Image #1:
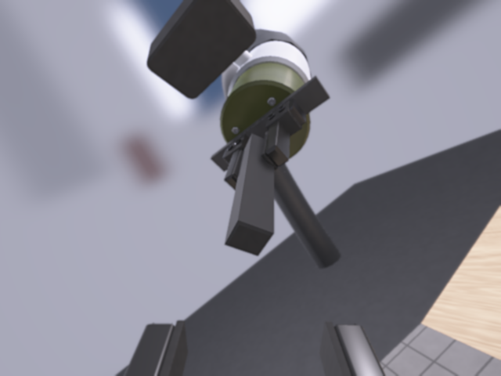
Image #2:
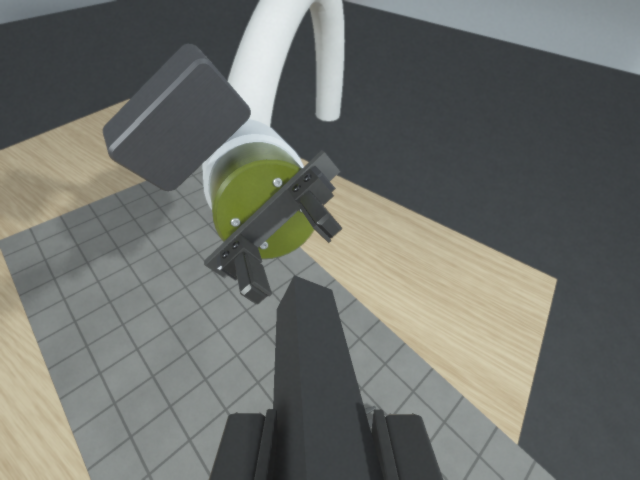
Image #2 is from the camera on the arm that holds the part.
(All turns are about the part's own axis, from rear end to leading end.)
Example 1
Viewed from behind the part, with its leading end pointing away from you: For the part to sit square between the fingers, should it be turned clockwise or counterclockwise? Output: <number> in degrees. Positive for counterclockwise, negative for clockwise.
26

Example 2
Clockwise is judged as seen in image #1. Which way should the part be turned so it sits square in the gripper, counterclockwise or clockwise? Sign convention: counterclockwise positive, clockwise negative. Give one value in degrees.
-26
